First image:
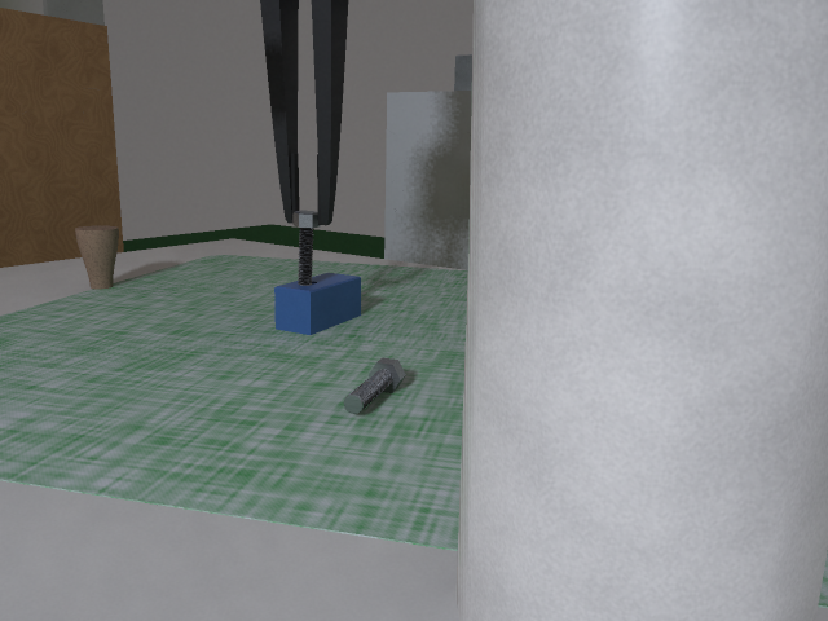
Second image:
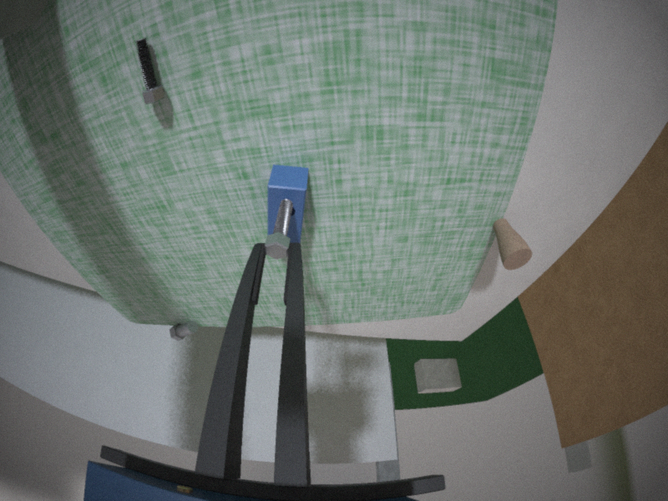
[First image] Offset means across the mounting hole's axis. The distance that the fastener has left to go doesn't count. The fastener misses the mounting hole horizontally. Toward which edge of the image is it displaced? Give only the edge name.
left
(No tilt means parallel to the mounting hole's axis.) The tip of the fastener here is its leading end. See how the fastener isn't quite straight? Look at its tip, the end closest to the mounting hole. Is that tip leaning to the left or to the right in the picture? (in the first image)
Left
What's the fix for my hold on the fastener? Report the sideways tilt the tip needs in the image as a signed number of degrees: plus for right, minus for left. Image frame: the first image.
2°
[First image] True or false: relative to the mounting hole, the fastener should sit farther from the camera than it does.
True
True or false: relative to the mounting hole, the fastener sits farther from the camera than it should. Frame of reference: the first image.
False
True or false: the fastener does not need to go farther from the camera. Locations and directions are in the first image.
False
